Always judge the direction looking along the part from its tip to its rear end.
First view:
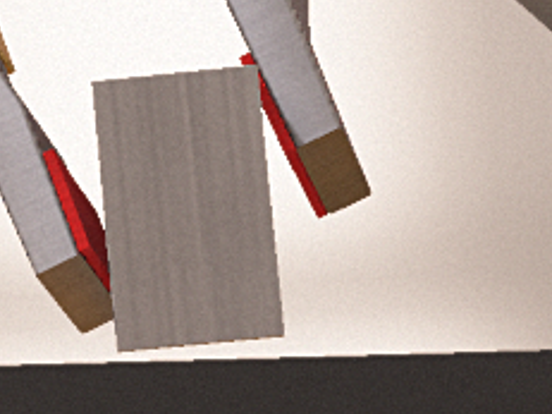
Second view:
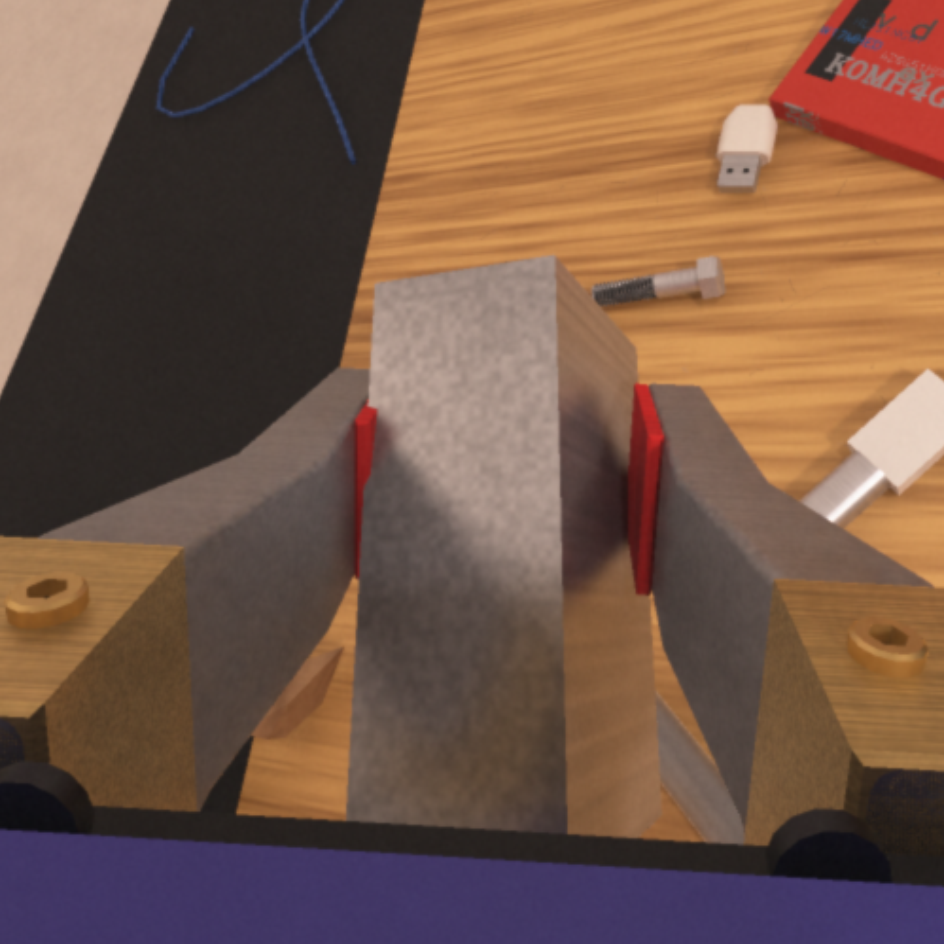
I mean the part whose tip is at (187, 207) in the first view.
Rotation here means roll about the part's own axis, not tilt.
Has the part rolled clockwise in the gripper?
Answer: yes
